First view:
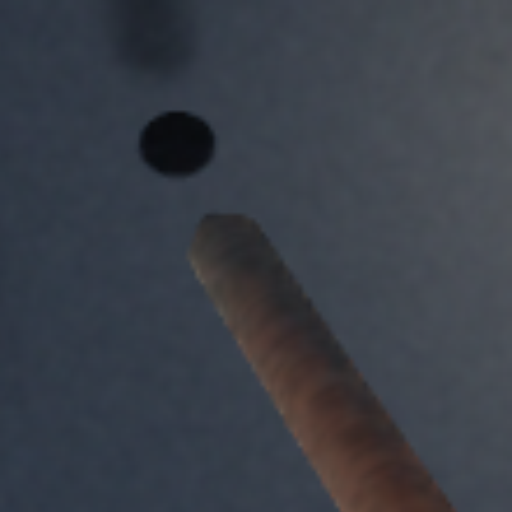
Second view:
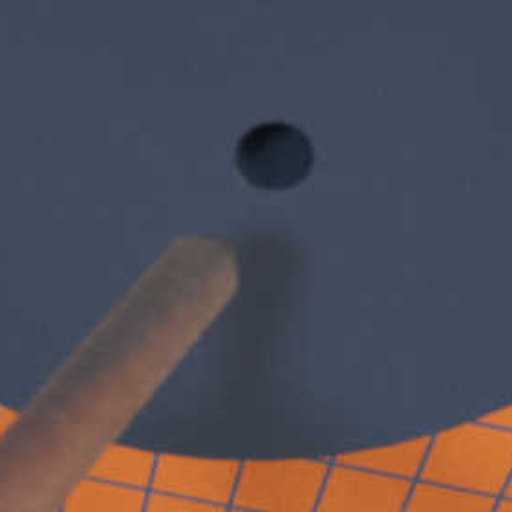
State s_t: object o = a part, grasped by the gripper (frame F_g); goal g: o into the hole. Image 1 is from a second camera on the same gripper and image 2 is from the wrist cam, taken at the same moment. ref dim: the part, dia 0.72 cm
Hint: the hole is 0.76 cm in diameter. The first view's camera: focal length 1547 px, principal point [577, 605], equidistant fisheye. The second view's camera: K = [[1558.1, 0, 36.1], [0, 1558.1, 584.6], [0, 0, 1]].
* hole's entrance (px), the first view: [177, 145]
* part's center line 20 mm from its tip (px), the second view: [121, 363]
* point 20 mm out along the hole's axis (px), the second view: [261, 278]
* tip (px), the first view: [211, 224]
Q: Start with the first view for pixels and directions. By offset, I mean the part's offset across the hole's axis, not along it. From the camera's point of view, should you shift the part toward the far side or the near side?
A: The far side
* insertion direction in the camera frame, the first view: [-0.16, -0.74, 0.66]
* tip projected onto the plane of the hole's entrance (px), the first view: [215, 139]
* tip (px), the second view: [220, 247]
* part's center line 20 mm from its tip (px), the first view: [288, 343]
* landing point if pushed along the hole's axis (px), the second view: [233, 155]
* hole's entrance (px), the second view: [273, 158]
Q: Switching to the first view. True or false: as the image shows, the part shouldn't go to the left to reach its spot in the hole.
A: False
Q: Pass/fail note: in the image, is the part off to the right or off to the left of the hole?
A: Off to the right
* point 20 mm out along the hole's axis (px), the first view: [168, 256]
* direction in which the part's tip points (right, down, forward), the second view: [0.49, -0.62, 0.62]
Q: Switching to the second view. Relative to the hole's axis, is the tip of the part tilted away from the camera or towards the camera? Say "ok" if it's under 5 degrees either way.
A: ok
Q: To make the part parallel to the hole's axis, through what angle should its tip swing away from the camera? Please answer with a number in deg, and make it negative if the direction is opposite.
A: -1.5
